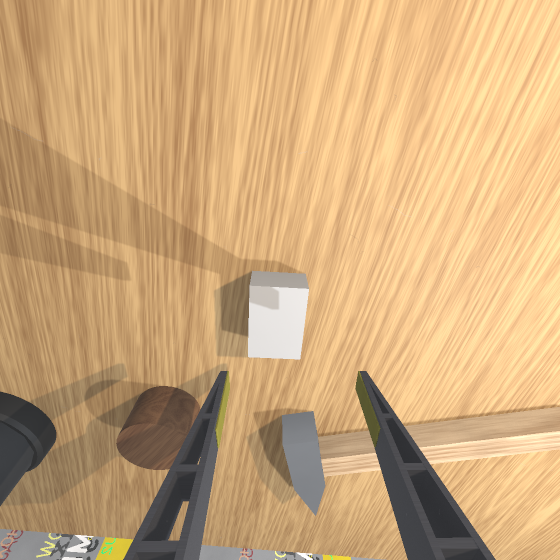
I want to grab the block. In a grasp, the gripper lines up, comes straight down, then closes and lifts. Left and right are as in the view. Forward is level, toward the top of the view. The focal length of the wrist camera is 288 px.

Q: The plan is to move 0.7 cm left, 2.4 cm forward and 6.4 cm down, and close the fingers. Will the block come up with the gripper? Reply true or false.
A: true

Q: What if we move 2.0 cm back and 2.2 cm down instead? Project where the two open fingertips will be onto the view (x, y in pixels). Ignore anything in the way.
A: (237, 376) and (343, 376)

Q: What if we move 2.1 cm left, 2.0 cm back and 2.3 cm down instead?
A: (203, 376) and (310, 376)
